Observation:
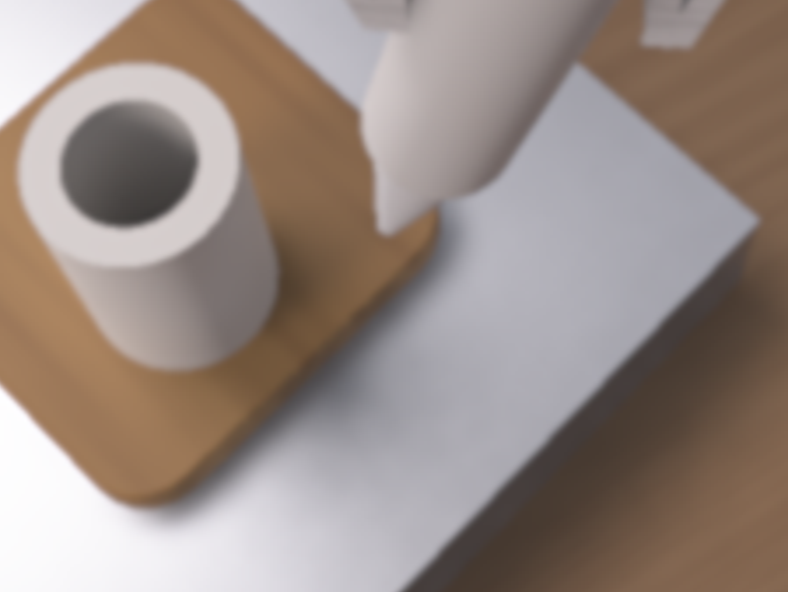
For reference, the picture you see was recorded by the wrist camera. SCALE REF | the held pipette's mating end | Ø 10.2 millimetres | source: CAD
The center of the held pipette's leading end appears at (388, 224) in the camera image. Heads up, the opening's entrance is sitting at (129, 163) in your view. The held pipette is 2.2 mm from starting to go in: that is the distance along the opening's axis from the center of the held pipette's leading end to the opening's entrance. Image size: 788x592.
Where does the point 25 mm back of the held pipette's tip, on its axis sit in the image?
(430, 143)
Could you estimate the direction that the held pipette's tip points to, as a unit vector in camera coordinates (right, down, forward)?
[-0.19, 0.32, 0.93]
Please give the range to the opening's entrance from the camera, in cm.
18.9 cm
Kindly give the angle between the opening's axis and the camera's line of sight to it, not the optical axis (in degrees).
25
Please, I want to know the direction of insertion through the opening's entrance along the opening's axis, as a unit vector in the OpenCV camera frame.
[0.00, 0.41, 0.91]
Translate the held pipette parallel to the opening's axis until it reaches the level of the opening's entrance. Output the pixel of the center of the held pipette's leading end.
(390, 232)
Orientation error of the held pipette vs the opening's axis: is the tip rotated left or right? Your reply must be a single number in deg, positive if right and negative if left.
-9
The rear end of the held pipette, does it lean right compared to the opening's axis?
yes
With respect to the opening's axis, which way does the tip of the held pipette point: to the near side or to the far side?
far side
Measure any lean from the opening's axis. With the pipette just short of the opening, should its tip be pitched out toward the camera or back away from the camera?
Out toward the camera
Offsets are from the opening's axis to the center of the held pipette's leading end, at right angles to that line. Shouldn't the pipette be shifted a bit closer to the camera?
No
